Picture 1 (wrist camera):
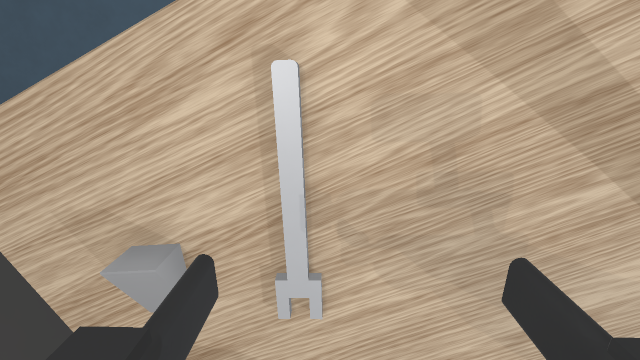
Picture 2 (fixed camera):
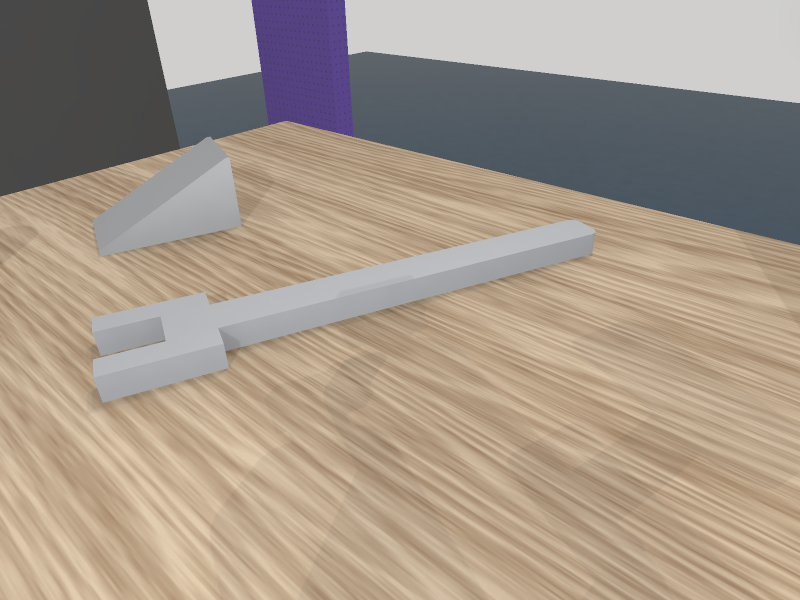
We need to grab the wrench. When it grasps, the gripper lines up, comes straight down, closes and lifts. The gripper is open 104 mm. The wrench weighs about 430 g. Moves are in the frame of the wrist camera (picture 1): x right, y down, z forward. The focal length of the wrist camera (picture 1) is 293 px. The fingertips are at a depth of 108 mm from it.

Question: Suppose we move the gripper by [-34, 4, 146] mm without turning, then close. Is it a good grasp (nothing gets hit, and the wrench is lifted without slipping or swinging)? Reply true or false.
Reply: true

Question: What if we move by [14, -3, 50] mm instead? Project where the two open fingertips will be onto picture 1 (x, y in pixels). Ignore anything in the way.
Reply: [275, 240] and [470, 241]

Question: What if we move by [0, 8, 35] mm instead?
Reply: [242, 269] and [457, 271]
